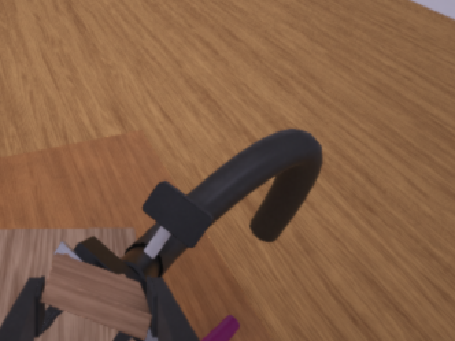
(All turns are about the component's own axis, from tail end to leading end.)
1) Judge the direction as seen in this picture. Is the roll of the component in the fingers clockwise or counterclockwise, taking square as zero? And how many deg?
20° clockwise
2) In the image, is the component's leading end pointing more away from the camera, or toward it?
Away
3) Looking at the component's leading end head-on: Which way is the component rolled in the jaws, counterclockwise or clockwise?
Counterclockwise
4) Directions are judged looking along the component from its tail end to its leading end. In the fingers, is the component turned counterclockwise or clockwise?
Clockwise
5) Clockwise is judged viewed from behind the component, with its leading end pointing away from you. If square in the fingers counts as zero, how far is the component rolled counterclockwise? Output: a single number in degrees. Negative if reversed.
-20
